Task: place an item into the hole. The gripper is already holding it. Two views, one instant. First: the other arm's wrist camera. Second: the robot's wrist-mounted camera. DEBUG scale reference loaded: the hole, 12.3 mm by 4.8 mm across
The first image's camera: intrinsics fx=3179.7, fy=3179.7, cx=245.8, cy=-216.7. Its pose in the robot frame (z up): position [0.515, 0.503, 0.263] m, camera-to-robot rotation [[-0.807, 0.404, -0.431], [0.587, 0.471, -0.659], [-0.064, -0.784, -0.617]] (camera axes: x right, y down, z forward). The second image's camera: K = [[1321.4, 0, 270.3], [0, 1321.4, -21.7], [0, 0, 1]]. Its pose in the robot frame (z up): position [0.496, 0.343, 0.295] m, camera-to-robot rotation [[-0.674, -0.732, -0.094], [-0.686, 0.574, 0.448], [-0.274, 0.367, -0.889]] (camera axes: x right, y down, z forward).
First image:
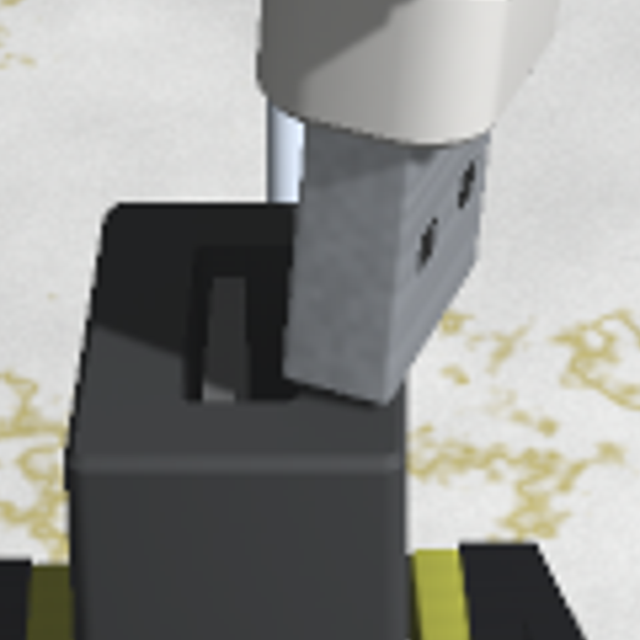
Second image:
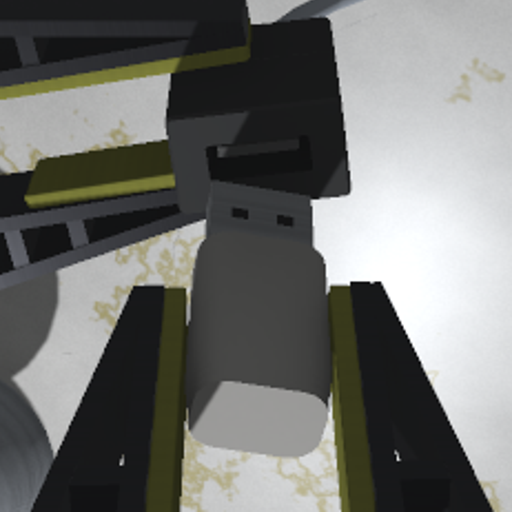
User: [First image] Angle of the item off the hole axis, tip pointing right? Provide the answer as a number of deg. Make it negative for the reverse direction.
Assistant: -5

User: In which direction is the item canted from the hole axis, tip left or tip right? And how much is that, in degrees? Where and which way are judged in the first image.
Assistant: 5° left

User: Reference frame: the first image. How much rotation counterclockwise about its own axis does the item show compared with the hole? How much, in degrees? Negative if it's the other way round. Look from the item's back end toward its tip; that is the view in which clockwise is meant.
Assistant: -19

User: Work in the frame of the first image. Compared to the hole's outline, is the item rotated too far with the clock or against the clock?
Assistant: with

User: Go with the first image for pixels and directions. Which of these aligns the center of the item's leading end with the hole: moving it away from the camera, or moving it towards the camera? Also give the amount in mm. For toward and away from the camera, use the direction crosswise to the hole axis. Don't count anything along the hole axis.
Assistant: 0.9 mm away

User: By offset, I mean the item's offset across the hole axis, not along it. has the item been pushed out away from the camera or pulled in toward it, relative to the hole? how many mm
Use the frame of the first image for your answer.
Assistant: pulled in toward the camera, 0.9 mm

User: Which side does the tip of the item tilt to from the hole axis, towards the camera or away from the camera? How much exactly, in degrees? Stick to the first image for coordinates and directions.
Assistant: 1° away

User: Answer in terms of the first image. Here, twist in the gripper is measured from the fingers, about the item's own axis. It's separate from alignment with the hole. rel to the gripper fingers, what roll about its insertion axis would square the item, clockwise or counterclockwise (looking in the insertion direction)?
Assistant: counterclockwise

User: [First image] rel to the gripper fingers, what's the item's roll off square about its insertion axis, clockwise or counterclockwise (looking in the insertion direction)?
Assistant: clockwise
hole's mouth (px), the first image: (244, 320)
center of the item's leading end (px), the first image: (381, 321)
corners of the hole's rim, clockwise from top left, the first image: (195, 245), (306, 245), (299, 401), (178, 401)
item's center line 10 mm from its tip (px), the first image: (403, 107)
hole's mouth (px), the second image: (259, 158)
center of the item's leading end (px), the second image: (258, 202)
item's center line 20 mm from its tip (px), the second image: (258, 317)
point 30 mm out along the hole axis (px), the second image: (261, 313)
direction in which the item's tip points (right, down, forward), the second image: [-0.01, -0.46, 0.89]
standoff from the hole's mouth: 0.4 mm
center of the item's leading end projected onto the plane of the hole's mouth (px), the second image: (258, 200)
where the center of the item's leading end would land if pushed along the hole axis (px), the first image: (382, 329)
